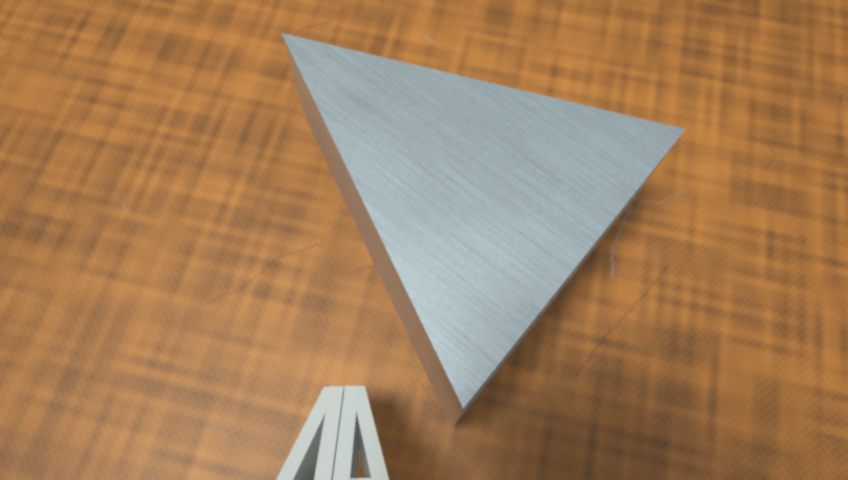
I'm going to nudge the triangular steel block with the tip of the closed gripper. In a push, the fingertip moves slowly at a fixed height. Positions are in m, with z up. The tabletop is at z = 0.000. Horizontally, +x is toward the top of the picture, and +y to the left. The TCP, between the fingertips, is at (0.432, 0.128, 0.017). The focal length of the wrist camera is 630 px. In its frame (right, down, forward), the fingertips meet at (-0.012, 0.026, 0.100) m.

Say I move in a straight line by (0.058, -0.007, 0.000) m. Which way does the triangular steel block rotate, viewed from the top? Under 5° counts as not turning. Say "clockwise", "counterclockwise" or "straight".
clockwise

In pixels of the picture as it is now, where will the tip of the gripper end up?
(394, 98)

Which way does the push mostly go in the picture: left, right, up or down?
up

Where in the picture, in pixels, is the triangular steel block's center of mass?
(467, 209)

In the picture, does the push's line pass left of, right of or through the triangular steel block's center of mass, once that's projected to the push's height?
Left of it
